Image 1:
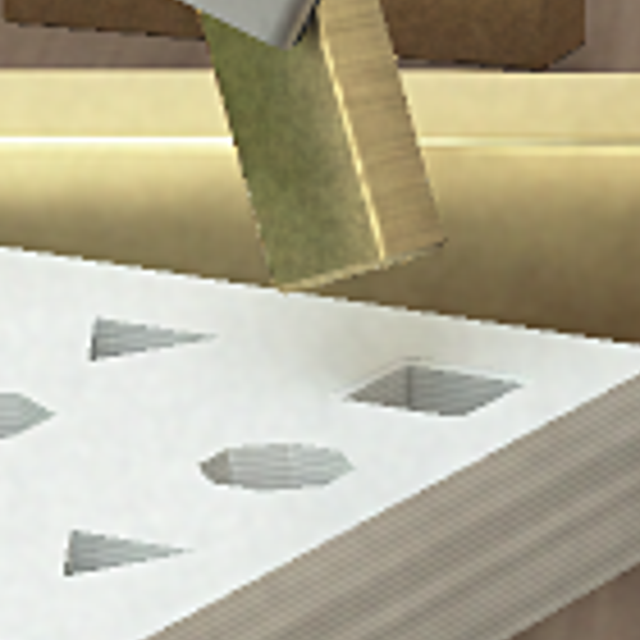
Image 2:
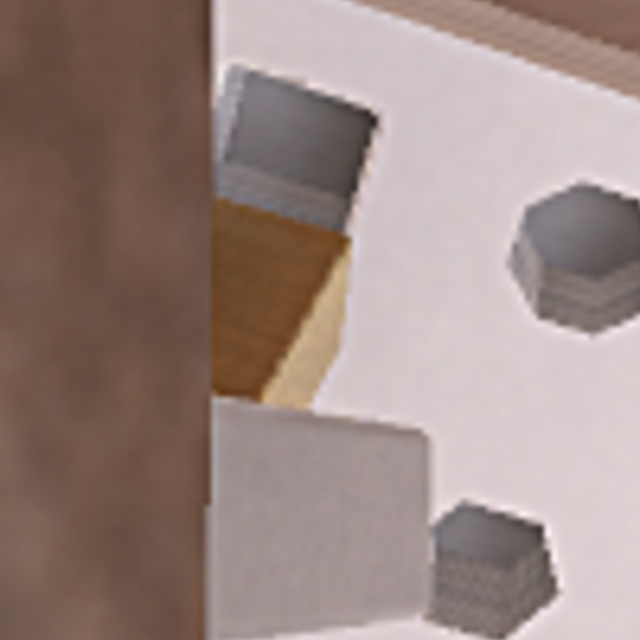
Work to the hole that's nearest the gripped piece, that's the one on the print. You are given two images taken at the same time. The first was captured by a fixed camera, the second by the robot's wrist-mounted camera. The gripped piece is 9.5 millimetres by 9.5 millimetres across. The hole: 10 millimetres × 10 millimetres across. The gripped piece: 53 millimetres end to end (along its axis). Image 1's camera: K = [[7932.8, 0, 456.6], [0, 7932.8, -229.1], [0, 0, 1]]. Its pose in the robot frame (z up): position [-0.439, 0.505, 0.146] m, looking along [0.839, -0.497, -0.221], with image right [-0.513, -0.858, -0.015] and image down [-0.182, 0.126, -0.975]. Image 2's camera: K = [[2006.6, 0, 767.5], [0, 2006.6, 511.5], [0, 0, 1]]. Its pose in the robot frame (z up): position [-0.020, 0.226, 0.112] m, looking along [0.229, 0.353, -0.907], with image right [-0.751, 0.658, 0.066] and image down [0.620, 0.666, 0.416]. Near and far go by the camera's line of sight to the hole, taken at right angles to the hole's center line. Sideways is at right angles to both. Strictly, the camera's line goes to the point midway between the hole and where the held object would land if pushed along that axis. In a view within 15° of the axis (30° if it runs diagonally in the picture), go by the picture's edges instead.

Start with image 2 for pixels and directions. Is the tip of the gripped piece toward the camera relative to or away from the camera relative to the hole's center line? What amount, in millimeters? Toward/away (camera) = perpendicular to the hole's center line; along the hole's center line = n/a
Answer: away, 3.9 mm
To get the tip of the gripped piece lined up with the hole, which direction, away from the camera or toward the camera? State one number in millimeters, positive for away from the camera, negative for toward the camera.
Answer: -3.9
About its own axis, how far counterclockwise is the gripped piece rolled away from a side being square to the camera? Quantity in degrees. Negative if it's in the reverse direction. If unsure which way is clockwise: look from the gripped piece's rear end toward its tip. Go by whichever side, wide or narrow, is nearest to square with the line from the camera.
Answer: 19
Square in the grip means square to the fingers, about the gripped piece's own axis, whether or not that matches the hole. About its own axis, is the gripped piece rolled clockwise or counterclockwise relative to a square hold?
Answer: clockwise
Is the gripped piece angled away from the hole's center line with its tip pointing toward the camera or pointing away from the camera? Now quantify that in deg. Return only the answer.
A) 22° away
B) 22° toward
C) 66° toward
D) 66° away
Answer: B
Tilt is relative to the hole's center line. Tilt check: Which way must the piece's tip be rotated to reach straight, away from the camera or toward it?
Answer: The tip must be rotated 22° away from the camera.
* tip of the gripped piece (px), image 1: (362, 272)
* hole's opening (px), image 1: (432, 386)
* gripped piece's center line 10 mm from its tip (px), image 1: (323, 134)
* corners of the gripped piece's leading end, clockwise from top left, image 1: (284, 294), (386, 265), (439, 251), (338, 280)
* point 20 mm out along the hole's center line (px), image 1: (427, 110)
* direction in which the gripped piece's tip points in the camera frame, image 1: [0.27, 0.96, -0.06]
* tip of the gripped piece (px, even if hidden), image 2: (276, 269)
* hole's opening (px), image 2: (283, 160)
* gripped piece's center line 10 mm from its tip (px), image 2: (217, 367)
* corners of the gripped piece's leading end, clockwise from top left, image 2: (214, 196), (346, 235), (334, 338), (208, 301)
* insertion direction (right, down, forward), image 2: [-0.07, -0.42, 0.91]
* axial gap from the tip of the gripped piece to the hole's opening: 8.2 mm
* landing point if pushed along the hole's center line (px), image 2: (295, 231)
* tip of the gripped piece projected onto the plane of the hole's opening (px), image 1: (364, 384)
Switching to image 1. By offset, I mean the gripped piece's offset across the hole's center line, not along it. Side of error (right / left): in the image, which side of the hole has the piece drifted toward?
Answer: Left
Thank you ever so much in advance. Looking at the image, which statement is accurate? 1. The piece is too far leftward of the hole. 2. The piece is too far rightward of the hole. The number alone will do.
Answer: 1
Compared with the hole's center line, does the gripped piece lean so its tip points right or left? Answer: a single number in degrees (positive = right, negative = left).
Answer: 15
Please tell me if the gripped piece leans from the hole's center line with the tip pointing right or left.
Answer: right
